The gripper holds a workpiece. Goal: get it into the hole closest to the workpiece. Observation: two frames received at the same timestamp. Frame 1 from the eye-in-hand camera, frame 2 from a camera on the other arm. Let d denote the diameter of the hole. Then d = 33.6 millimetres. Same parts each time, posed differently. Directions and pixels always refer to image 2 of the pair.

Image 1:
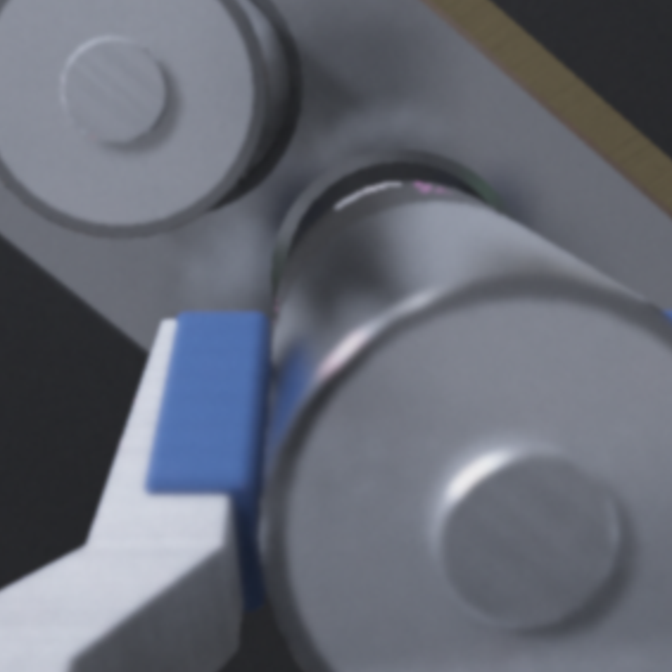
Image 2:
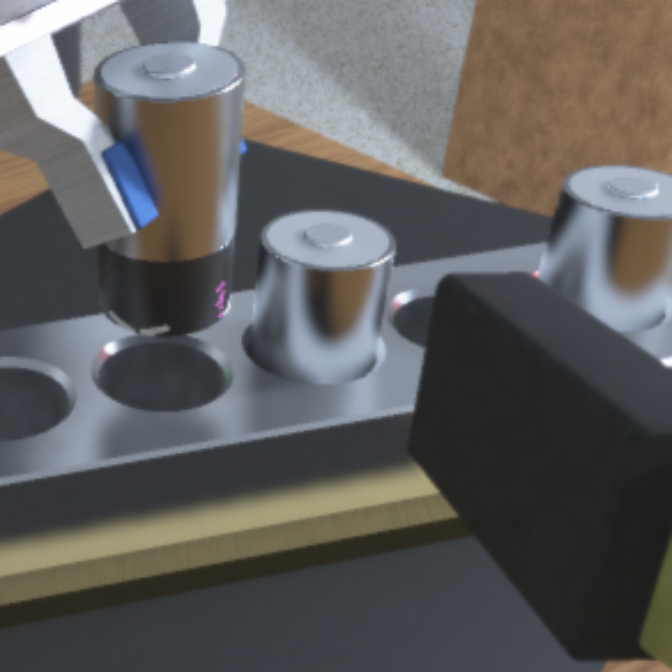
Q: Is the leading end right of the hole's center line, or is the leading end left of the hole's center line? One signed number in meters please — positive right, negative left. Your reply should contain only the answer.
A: -0.0001
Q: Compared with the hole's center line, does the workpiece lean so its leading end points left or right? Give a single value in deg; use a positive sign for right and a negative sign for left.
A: +1
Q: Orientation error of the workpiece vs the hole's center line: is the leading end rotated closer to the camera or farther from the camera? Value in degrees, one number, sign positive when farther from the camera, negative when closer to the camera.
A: +3
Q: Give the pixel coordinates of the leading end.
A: (164,299)

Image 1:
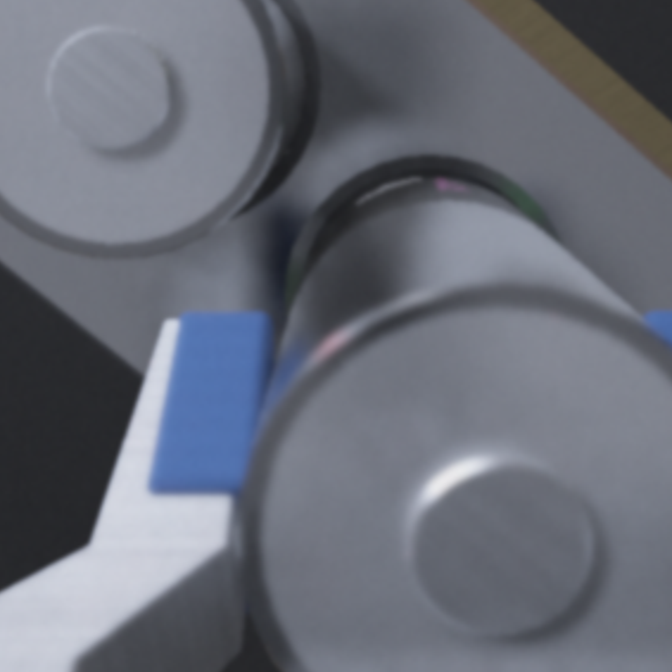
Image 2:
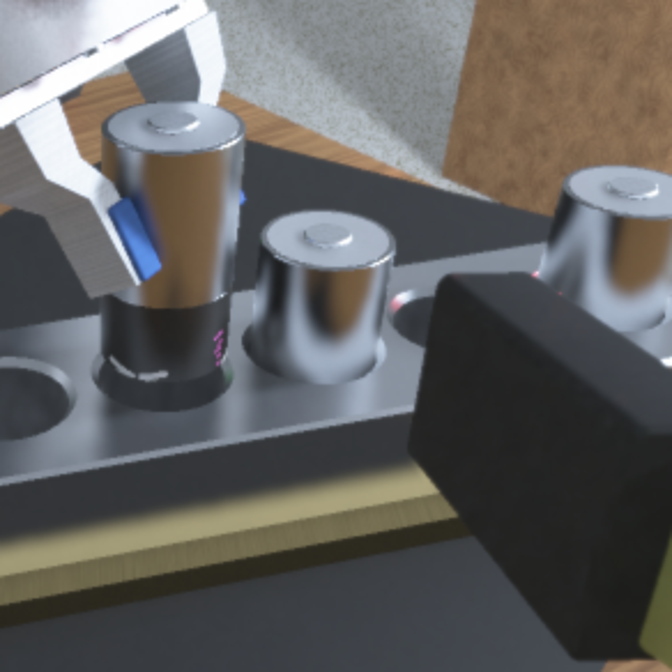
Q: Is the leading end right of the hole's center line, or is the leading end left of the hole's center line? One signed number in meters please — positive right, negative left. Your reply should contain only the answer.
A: +0.0001
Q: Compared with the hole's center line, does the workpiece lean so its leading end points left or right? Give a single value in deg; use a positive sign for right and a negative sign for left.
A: 0
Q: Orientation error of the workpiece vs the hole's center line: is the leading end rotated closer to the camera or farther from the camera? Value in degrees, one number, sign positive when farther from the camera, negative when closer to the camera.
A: 0
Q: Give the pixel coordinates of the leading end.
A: (162,347)

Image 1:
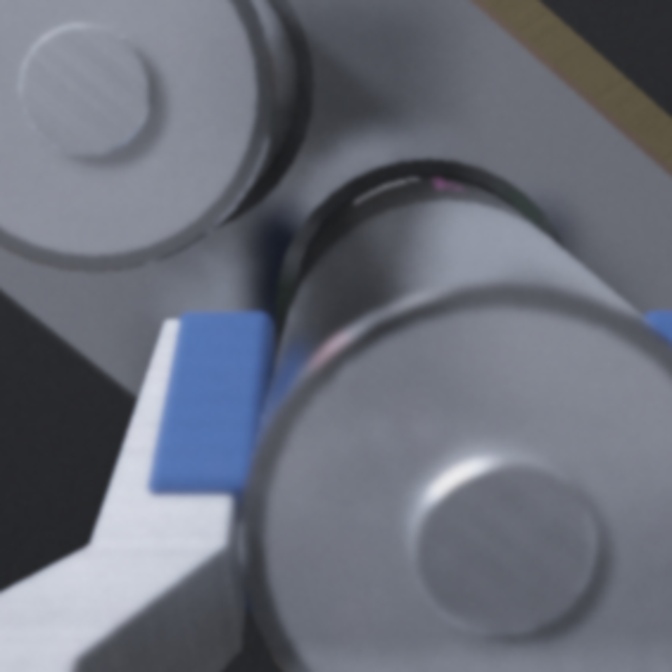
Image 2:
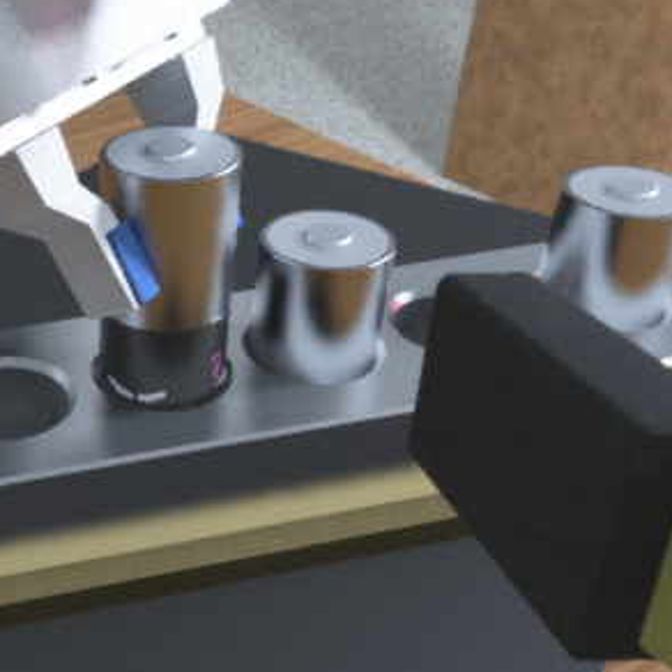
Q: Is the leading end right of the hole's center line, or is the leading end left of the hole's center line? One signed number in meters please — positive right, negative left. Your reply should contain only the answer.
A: 0.0000
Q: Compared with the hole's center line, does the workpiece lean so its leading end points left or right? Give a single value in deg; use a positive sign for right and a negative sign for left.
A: 0
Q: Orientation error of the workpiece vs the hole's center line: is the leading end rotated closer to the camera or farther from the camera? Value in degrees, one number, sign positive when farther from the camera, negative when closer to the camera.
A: 0
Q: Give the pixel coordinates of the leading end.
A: (161,367)

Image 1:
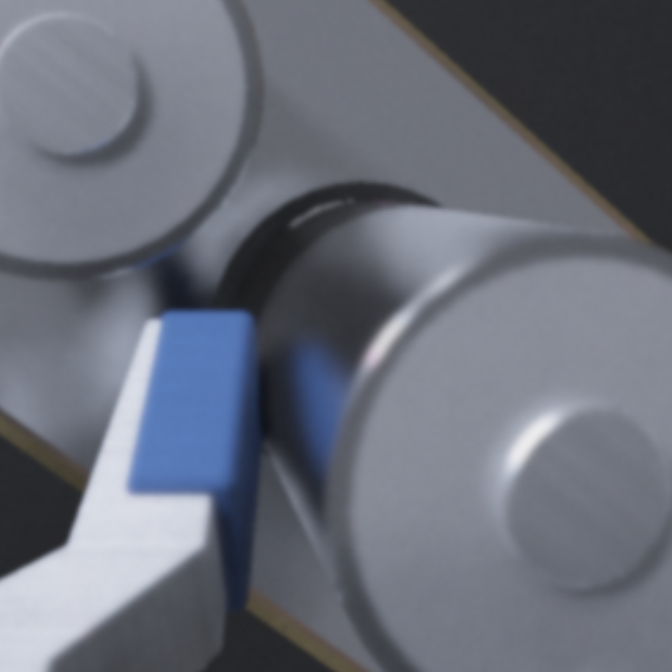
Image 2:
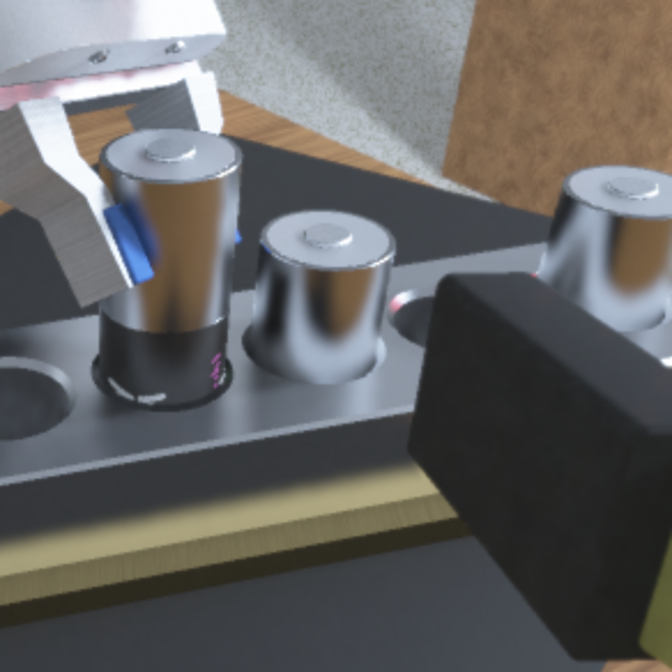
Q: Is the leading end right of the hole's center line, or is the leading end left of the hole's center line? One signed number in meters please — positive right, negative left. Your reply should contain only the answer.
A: 0.0000
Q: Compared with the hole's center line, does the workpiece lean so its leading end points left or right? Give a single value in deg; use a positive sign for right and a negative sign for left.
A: 0
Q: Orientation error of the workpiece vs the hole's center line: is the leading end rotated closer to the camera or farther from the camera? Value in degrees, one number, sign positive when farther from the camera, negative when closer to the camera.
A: 0
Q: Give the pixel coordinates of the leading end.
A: (161,369)
